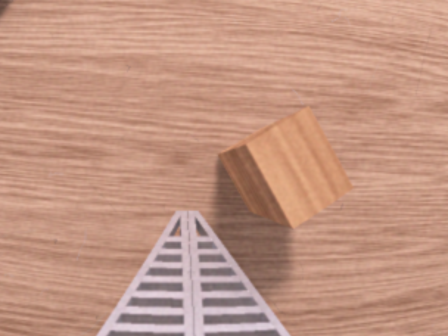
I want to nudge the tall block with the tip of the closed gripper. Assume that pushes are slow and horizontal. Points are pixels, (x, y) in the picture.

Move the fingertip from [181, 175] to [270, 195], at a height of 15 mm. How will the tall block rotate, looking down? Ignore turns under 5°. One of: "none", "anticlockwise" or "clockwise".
anticlockwise
